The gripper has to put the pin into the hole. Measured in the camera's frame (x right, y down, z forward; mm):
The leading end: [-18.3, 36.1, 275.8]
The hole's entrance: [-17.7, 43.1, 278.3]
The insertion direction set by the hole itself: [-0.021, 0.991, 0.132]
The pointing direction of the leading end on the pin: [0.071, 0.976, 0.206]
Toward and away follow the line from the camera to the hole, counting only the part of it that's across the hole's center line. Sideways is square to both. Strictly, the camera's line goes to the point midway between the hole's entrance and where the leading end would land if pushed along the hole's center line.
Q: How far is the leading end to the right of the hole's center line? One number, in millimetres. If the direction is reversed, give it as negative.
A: -1
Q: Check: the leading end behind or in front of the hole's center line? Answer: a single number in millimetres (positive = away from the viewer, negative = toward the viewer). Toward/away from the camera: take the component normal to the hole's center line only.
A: -1
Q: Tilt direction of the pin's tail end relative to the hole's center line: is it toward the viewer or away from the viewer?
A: toward
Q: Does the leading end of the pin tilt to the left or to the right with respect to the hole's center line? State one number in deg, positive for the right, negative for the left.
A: +6
